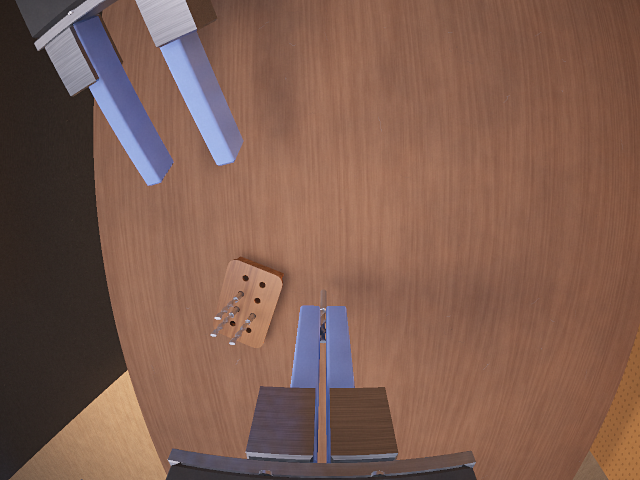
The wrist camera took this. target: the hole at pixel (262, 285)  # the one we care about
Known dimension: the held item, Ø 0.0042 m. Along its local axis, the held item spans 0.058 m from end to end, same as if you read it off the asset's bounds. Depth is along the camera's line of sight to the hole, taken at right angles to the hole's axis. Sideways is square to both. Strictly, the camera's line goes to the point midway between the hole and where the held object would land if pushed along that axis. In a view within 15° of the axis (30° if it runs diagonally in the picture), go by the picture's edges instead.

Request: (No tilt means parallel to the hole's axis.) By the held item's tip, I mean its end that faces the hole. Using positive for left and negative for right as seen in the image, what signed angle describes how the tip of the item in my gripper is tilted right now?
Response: 9°
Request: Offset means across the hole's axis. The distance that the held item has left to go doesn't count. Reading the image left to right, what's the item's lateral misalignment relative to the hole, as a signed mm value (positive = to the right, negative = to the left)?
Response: +39.3 mm
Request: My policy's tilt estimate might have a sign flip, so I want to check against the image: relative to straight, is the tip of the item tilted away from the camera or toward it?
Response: The tip is tilted toward the camera.
